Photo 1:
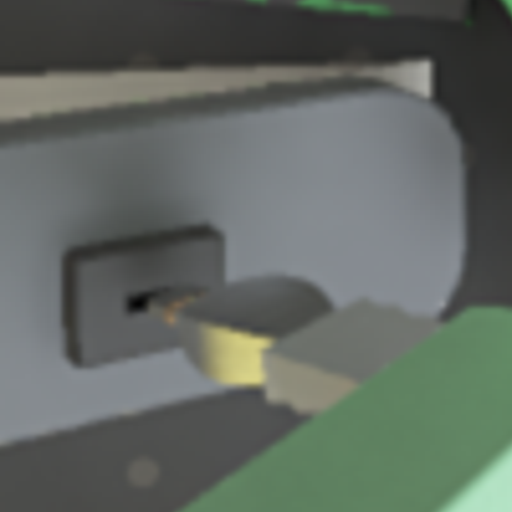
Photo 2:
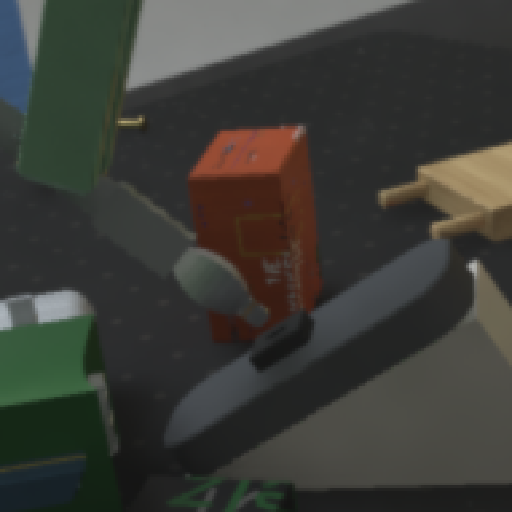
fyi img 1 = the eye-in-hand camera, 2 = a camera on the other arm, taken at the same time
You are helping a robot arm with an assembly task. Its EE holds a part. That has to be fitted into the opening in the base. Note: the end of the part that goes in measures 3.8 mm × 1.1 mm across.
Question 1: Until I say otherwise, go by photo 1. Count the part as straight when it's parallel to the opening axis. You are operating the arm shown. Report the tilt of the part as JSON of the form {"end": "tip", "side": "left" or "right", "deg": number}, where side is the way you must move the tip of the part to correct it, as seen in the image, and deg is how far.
{"end": "tip", "side": "right", "deg": 16}

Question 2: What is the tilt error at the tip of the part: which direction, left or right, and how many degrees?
Left, 16°

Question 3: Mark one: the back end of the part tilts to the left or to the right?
right

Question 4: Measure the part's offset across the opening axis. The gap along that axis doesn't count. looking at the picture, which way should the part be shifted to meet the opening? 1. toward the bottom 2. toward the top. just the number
1

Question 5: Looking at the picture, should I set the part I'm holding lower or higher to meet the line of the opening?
lower
